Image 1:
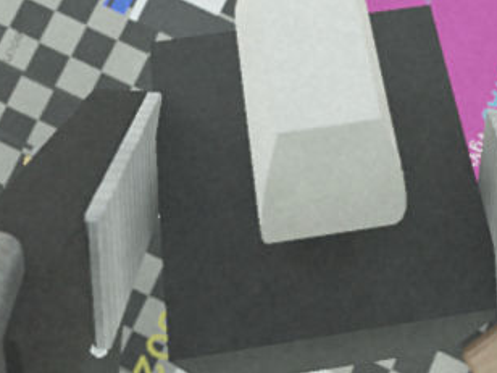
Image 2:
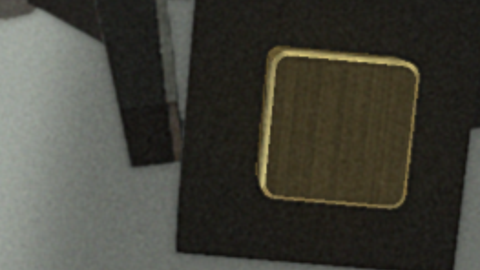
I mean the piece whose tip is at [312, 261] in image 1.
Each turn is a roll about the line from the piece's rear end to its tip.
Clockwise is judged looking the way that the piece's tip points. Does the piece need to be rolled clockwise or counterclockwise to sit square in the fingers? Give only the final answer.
Clockwise
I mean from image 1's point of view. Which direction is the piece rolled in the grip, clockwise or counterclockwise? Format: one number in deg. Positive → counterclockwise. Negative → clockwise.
12
